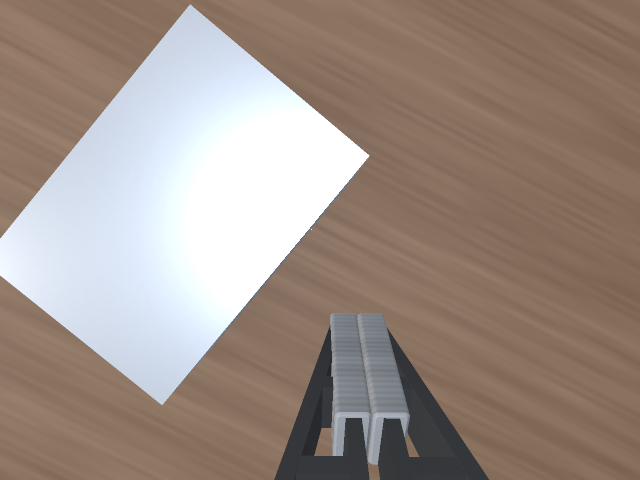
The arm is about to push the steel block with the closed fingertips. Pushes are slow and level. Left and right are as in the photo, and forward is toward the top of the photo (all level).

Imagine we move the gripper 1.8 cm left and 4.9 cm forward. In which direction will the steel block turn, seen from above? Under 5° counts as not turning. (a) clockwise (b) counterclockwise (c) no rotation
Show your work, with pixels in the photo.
The push goes from (355, 334) to (279, 134).
In the photo, it goes mostly up.
The center of mass is at (214, 213). Projected to the push's height, it's at (202, 211).
The push's line passes right of the center of mass.
Pushing up, right of the center of mass, turns it counterclockwise.
Answer: b

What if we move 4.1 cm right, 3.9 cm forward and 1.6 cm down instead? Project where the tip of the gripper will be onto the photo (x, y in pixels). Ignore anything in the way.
(493, 182)

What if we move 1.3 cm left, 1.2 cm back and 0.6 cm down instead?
(304, 374)

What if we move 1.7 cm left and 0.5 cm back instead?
(286, 355)

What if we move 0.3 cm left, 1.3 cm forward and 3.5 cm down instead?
(335, 265)

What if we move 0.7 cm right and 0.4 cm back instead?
(382, 352)

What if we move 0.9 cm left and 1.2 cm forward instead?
(320, 284)

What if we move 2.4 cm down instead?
(347, 310)
